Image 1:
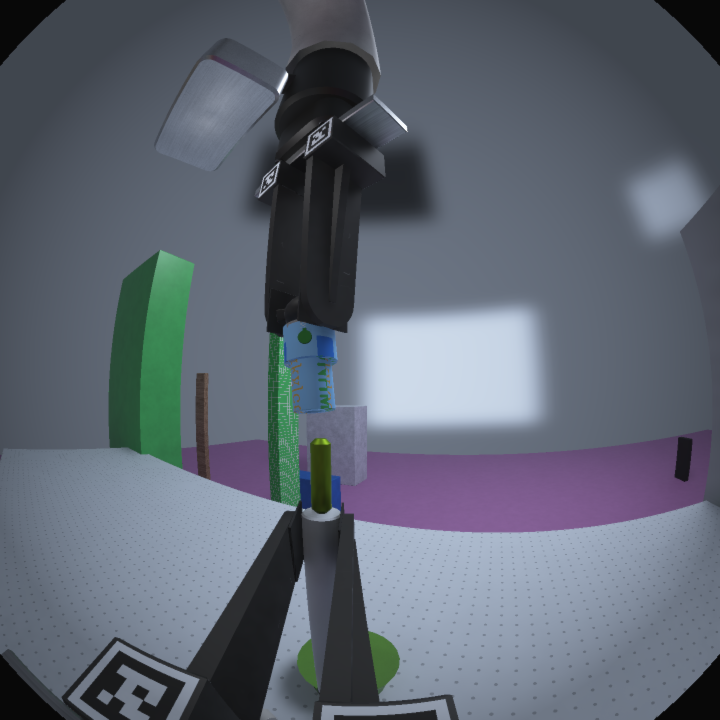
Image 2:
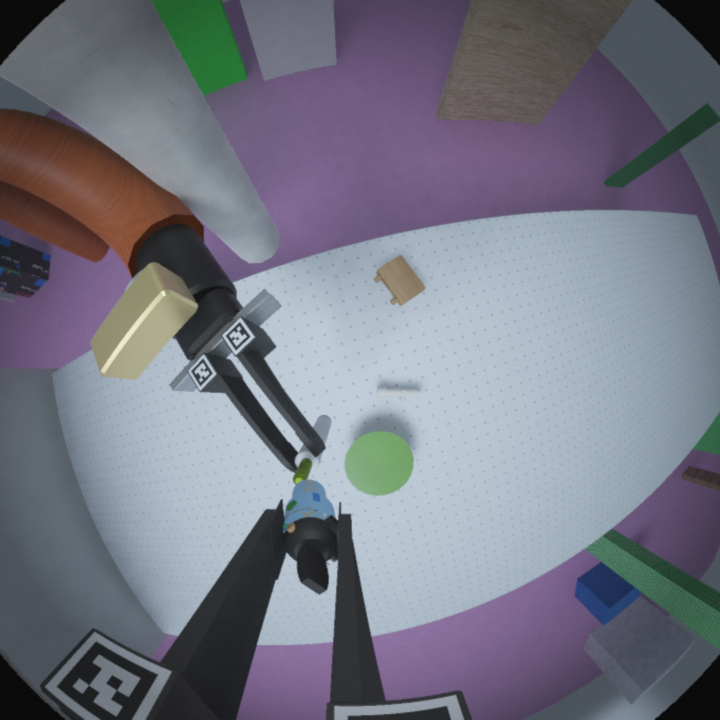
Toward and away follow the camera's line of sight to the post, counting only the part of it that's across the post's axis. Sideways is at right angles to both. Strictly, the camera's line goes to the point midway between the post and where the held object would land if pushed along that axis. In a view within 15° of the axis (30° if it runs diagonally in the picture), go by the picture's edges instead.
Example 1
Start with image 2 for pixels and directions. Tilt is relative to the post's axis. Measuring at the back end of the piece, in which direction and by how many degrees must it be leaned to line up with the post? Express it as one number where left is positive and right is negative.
+8°

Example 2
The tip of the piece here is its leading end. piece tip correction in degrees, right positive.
8

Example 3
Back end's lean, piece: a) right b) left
a

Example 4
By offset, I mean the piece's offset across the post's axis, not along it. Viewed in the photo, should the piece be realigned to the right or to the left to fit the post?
Left

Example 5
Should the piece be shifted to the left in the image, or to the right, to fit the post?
It should be shifted to the left.
